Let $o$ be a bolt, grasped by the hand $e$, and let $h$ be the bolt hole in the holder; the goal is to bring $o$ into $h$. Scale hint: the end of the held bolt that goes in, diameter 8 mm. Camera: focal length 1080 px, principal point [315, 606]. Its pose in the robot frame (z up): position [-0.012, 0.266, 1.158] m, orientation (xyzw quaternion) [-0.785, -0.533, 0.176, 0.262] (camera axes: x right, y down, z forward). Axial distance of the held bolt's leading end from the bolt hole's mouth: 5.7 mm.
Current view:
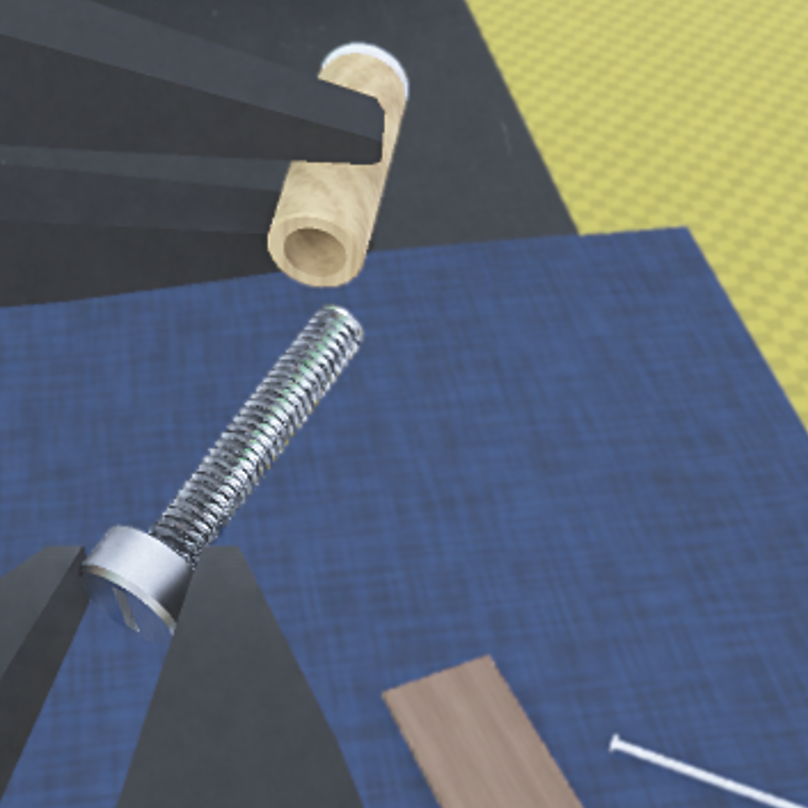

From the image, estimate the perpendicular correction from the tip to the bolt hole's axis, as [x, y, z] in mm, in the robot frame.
[-1.5, -4.6, 7.4]

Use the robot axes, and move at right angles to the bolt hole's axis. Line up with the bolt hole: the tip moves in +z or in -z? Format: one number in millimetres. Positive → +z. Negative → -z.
+7.4

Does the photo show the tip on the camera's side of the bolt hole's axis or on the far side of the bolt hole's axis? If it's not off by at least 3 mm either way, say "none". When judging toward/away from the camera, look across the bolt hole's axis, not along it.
Far side

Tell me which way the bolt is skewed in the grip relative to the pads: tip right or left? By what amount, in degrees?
30.2 deg right

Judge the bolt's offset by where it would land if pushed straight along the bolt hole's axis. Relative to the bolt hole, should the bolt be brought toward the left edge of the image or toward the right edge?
It should be brought toward the left edge.
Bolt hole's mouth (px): [314, 253]
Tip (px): [340, 326]
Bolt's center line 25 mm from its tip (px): [245, 451]
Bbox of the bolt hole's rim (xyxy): [283, 228, 346, 276]
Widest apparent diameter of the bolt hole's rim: 65 px
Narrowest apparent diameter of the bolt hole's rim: 46 px
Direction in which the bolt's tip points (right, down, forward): [0.51, -0.76, 0.39]
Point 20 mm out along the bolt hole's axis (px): [282, 365]
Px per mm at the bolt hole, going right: 7.3
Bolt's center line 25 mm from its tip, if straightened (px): [302, 471]
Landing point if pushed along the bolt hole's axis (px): [348, 296]
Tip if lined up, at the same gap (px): [305, 283]
